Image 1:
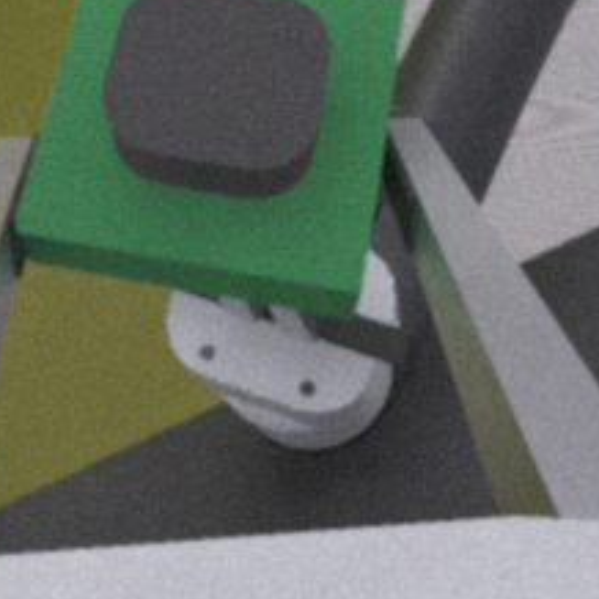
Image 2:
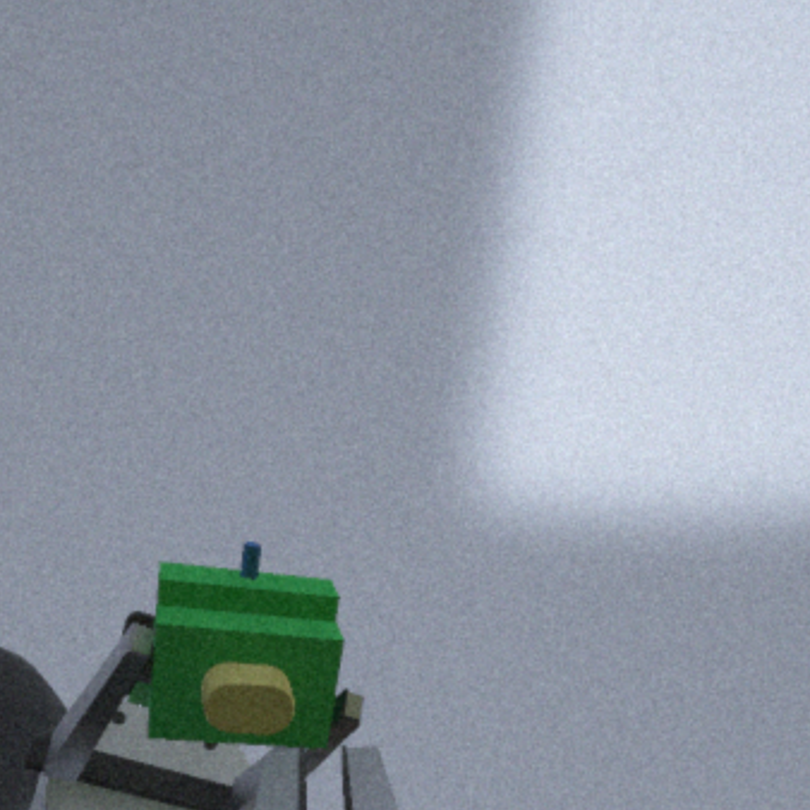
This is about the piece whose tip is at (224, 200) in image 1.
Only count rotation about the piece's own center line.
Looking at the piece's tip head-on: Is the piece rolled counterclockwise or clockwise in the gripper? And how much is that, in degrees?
Counterclockwise, 14°
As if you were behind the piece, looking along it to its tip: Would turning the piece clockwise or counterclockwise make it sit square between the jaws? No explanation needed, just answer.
Counterclockwise
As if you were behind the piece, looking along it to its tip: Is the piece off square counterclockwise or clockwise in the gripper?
Clockwise
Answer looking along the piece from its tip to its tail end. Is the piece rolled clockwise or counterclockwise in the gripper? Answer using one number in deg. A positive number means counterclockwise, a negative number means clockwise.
+14
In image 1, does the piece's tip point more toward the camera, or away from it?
Away
